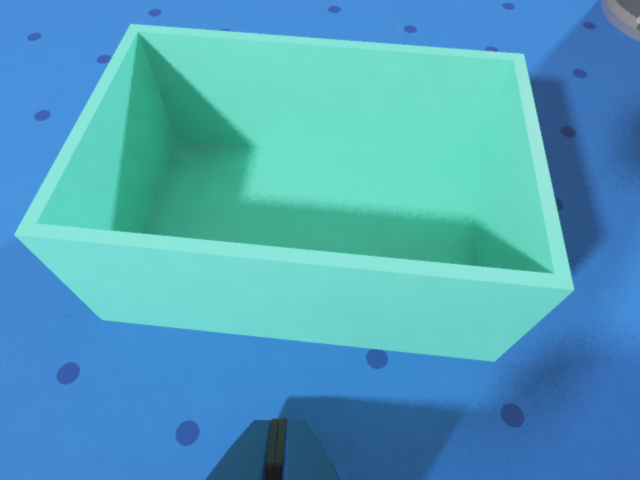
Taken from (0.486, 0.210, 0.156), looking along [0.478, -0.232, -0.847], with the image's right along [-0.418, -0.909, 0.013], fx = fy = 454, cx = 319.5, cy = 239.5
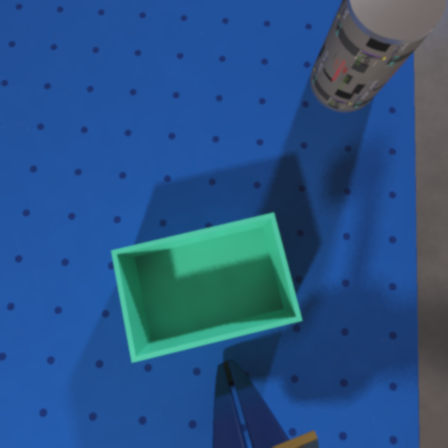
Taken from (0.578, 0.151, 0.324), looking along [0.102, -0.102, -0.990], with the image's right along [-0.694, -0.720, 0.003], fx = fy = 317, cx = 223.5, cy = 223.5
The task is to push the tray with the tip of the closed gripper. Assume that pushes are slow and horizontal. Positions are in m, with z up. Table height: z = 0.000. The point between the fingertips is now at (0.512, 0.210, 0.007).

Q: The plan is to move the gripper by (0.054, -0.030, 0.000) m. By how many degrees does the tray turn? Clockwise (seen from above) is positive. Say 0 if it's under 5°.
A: 0
